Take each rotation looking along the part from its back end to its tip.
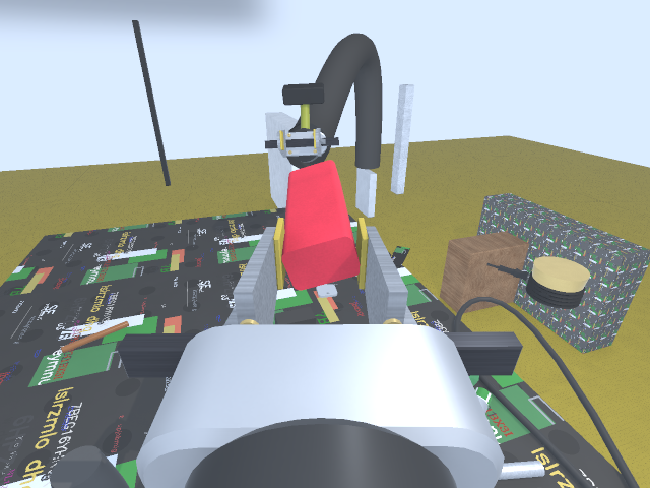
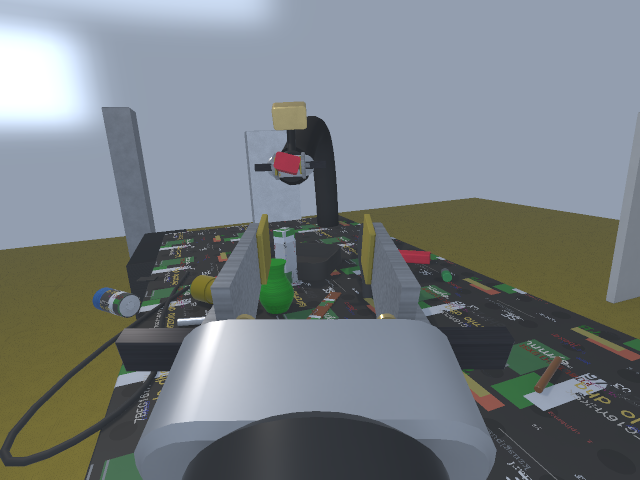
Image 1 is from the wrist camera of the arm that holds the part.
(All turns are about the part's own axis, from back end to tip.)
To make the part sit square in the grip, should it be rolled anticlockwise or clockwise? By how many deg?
clockwise, 17 degrees
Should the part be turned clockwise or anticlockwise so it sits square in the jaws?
clockwise
